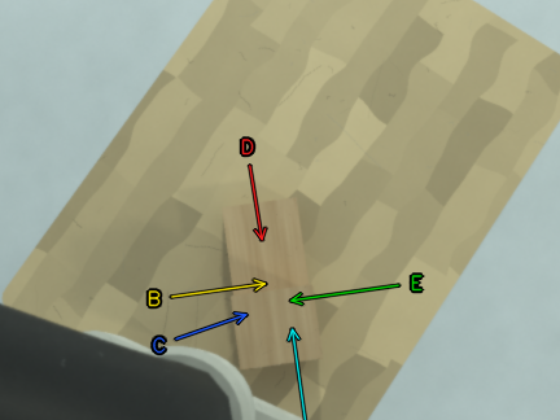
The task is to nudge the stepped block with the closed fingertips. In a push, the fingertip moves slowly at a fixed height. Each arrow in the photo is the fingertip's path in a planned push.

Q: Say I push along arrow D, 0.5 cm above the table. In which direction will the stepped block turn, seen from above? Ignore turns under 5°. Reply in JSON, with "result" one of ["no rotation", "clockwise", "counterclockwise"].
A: {"result": "no rotation"}
